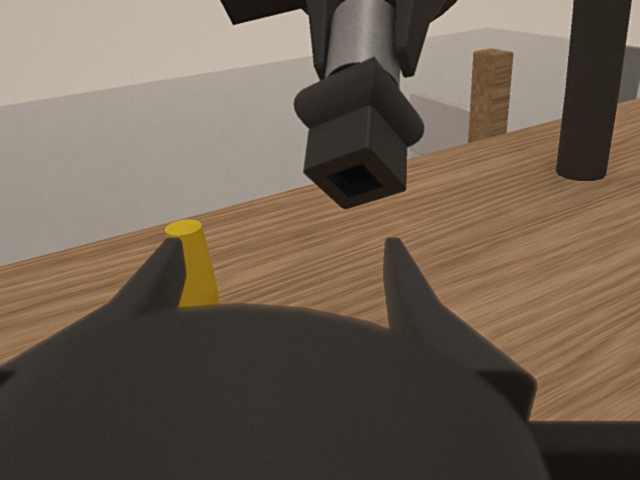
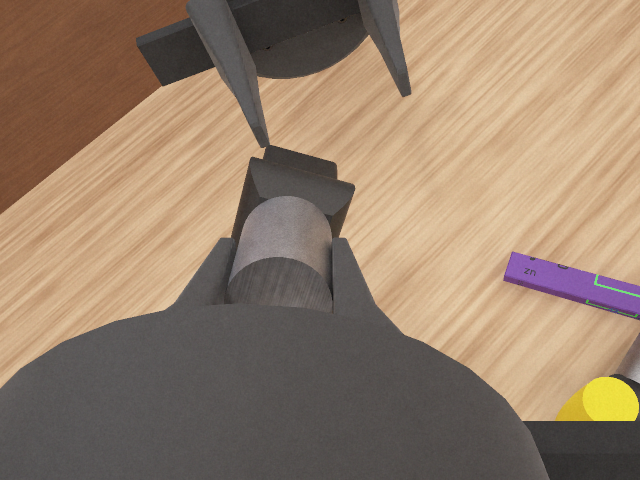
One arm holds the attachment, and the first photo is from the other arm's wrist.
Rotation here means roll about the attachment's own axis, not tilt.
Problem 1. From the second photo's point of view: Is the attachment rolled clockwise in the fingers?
yes

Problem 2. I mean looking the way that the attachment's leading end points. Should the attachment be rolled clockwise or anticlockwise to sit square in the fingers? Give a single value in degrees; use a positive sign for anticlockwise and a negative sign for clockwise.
+16.0

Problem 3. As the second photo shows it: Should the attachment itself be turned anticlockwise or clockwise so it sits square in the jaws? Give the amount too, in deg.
anticlockwise, 16.0°
